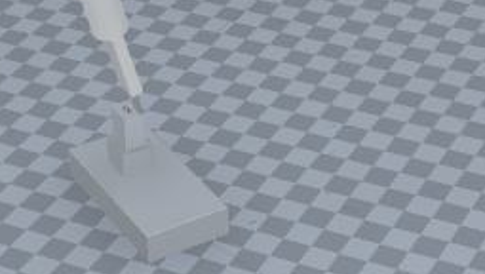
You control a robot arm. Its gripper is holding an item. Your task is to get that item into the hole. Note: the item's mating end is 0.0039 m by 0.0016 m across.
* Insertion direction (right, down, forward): [0.03, 0.88, 0.47]
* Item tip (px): [139, 112]

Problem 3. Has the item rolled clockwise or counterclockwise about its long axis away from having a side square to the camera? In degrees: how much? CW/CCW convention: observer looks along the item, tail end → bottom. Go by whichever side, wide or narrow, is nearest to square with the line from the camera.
Hard to tell from this view: probably between 26° clockwise and 34° counterclockwise. A closer look or another angle would help.
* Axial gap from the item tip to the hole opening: 19 mm

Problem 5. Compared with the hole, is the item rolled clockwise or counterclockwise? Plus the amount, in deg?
Hard to tell from this view: probably between 48° clockwise and 12° counterclockwise. A closer look or another angle would help.
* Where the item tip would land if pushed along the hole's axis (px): [144, 173]
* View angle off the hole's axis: 58°

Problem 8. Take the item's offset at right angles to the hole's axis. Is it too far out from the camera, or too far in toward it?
Too far in toward the camera, 33 mm.

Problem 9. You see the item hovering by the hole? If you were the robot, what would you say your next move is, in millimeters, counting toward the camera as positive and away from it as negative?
-33 mm
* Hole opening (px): [127, 109]

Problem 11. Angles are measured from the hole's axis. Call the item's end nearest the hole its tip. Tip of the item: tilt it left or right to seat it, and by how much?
Left by 11°

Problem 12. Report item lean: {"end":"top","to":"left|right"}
{"end":"top","to":"left"}

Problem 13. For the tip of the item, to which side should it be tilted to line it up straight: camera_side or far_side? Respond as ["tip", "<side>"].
["tip", "camera_side"]
